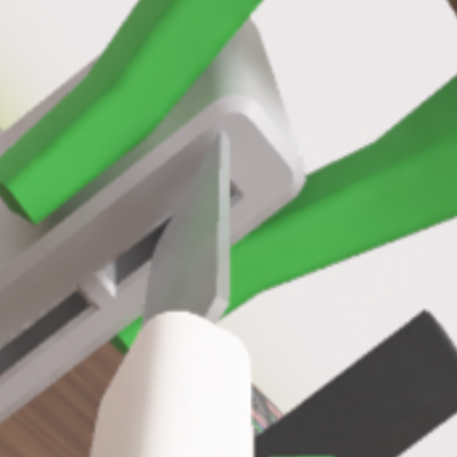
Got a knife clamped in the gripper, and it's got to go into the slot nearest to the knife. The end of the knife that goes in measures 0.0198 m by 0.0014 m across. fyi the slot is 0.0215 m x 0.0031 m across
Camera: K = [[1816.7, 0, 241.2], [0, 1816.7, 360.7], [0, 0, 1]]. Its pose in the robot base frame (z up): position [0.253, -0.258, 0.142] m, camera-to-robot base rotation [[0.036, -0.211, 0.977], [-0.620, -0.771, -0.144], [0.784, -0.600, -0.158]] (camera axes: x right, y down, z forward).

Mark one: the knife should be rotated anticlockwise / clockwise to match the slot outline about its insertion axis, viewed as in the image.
clockwise
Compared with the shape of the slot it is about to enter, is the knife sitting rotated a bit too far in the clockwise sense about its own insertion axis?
No
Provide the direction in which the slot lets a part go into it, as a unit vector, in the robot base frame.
[0.97, 0.22, 0.04]
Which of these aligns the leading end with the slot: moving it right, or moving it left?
left
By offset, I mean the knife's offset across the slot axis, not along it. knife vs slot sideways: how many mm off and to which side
3.9 mm, right
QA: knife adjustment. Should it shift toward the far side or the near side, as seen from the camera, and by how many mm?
Far side, 6.5 mm
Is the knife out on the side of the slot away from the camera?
No
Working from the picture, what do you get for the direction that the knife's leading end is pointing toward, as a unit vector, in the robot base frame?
[0.99, 0.13, 0.05]
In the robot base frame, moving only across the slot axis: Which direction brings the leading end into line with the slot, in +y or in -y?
-y
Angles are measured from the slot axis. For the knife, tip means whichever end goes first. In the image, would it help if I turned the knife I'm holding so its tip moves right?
No
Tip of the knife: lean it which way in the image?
Left
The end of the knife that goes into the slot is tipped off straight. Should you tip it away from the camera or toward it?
toward
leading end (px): (190, 188)
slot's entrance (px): (168, 234)
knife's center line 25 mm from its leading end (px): (186, 239)
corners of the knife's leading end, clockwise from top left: (220, 130), (224, 132), (162, 245), (157, 242)
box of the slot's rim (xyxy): [101, 179, 236, 289]
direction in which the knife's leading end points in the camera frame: [-0.01, -0.34, 0.94]
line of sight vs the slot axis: 20°
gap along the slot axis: 0.7 mm
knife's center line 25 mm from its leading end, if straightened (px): (200, 251)
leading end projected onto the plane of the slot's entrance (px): (190, 186)
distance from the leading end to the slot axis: 7.6 mm
